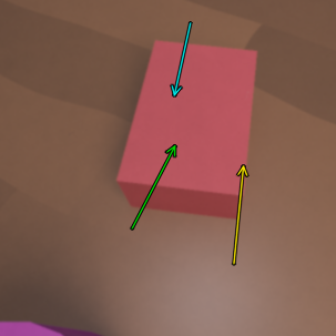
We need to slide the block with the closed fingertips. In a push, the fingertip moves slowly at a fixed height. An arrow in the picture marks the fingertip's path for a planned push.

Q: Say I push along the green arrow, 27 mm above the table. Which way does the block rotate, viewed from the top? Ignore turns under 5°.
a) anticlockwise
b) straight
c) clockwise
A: b
